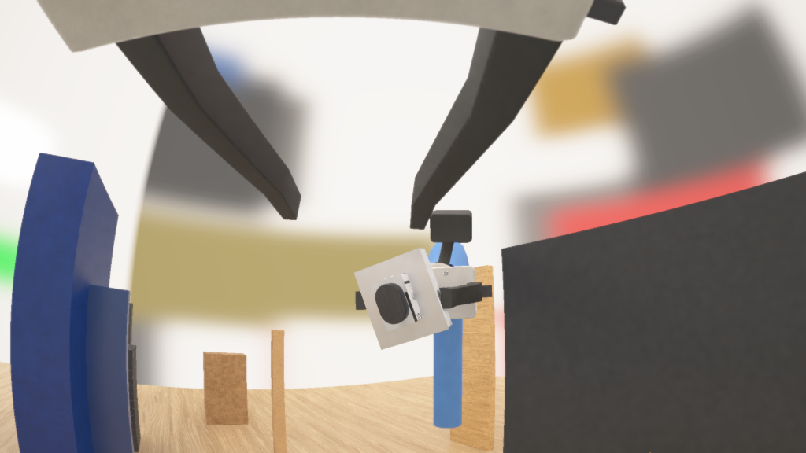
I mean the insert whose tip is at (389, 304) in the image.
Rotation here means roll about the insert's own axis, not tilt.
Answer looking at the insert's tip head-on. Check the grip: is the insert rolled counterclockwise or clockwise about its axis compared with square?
counterclockwise
